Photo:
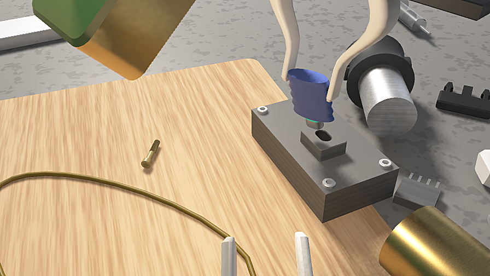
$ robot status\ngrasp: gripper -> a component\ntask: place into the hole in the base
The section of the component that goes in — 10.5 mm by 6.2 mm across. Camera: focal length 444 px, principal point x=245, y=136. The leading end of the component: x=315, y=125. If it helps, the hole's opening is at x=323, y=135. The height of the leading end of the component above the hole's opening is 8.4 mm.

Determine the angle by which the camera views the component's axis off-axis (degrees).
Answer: 50
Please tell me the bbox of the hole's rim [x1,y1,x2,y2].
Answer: [315, 130, 331, 140]
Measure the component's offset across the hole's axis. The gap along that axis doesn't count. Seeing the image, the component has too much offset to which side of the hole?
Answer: The left
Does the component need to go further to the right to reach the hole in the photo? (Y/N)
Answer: Y
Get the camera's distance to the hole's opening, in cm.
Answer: 25.8 cm
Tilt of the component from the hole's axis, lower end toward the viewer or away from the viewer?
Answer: away
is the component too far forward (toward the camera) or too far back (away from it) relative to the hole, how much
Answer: too far forward, 3 mm
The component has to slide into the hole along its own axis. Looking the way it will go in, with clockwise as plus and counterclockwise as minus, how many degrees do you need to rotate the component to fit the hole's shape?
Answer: +24°
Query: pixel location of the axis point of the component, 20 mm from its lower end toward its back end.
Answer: x=310, y=96
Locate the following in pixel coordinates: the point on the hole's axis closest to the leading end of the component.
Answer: x=324, y=123
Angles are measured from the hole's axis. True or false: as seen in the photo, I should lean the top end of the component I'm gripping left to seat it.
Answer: False
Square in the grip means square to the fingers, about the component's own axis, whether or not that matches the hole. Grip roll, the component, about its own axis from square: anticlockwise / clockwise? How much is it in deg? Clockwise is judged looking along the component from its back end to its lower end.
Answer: 1° anticlockwise
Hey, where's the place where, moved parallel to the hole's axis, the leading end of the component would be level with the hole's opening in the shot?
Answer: x=314, y=137
